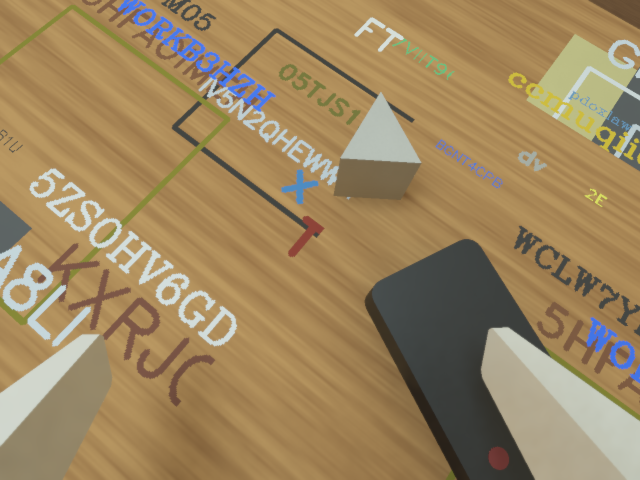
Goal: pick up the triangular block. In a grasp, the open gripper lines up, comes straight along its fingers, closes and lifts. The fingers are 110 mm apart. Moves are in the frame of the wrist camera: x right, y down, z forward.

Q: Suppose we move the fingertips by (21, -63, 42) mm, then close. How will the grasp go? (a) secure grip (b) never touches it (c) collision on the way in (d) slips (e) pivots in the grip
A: a

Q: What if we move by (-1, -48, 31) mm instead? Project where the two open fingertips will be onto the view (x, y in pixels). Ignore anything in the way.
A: (149, 200) and (451, 199)

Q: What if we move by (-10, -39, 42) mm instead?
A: (135, 225) and (418, 224)
